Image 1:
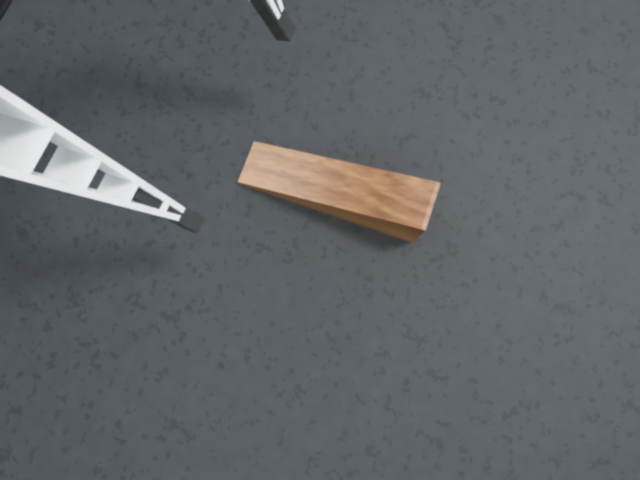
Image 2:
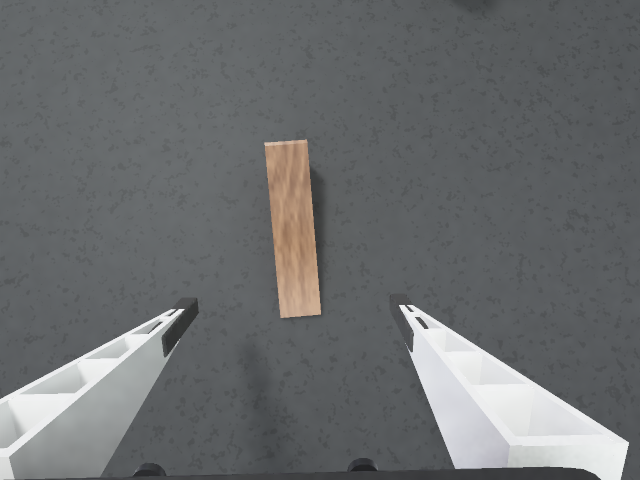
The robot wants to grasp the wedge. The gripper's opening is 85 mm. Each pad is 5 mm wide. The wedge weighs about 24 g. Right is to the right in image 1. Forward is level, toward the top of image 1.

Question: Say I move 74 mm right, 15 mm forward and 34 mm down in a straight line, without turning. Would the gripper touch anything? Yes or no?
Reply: Yes
